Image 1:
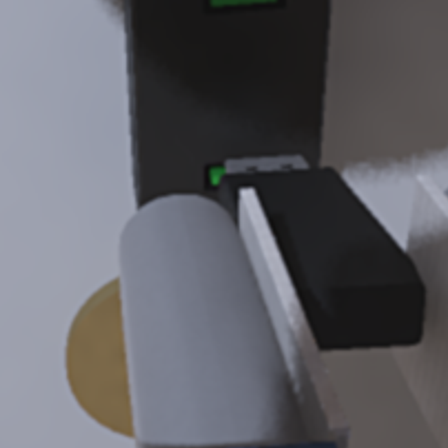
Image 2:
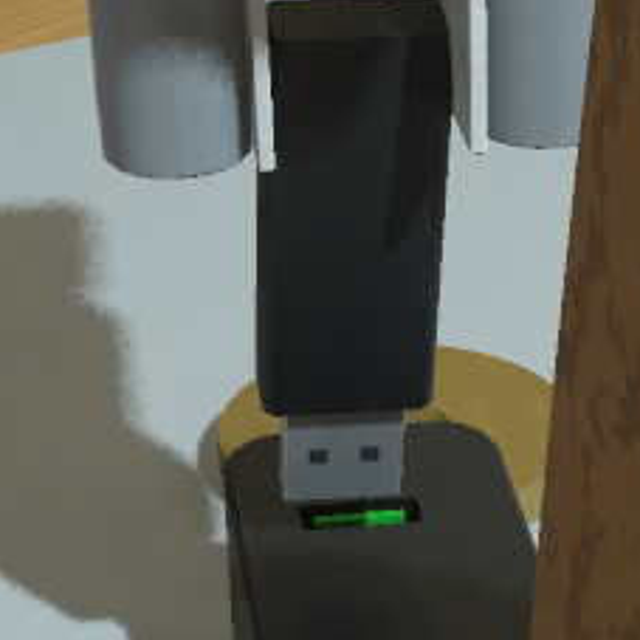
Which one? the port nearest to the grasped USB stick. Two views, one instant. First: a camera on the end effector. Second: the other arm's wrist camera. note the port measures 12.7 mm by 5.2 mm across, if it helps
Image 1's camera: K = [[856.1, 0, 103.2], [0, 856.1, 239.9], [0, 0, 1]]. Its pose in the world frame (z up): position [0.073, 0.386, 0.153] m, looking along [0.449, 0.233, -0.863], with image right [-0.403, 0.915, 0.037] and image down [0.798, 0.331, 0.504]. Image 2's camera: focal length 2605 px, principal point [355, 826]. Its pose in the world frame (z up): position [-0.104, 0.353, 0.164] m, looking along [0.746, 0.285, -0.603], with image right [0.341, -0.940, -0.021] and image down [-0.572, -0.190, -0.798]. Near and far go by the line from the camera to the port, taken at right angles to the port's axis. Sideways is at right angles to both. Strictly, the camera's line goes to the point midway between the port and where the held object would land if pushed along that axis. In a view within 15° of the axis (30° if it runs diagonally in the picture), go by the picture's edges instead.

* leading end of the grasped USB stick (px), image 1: [263, 170]
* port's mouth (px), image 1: [241, 175]
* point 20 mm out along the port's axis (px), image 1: [265, 235]
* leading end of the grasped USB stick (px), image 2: [339, 485]
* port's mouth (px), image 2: [359, 514]
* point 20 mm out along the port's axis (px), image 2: [355, 341]
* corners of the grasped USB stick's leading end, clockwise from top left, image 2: [279, 475], [394, 469], [400, 496], [284, 502]
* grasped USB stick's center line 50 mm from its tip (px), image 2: [356, 42]
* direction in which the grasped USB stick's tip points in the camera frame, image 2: [-0.03, 0.70, 0.72]
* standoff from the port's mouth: 0.54 cm
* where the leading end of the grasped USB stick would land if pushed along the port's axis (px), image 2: [341, 531]
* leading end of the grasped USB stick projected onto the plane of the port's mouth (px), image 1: [256, 156]
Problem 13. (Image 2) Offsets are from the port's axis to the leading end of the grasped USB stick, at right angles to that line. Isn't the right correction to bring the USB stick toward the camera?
No
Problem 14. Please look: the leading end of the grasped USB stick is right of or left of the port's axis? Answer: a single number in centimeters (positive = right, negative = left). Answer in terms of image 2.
-0.20
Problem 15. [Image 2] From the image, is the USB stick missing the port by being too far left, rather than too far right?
Yes
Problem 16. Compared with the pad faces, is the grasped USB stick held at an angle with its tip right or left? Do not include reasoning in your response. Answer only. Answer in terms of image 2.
left
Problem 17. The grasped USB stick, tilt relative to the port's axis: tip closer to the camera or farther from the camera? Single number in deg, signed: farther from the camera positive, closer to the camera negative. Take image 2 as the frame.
9
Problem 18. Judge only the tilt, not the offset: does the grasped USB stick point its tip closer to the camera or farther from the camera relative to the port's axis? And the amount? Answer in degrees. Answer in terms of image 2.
farther, 9 degrees
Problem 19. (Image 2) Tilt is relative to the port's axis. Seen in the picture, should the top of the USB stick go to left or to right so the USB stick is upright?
left
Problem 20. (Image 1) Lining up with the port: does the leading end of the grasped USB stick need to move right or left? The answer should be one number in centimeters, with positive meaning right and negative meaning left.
-0.34
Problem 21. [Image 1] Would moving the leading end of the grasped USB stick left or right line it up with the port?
left
